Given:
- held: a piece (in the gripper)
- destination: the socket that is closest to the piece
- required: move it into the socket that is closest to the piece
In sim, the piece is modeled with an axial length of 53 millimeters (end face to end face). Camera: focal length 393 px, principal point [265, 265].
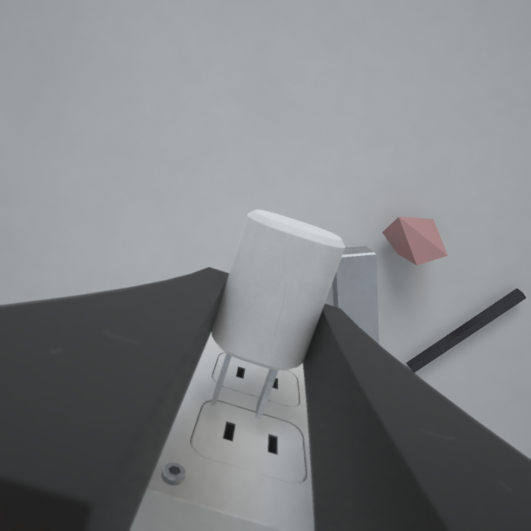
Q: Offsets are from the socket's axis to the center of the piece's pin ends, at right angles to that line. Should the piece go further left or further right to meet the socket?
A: right

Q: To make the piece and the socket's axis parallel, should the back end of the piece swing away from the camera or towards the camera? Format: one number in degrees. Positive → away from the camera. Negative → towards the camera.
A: 0

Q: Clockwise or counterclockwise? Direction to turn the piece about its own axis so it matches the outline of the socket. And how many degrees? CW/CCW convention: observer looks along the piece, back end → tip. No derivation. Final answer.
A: 0°

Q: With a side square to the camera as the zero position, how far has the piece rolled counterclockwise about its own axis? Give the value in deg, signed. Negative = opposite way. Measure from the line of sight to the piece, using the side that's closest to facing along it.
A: 5

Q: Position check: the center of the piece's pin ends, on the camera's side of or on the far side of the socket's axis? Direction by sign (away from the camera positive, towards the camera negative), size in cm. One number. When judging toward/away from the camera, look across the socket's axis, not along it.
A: 0.01
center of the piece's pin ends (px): [236, 406]
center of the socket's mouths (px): [251, 437]
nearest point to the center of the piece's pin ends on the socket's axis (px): [259, 415]
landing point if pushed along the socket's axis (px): [228, 428]
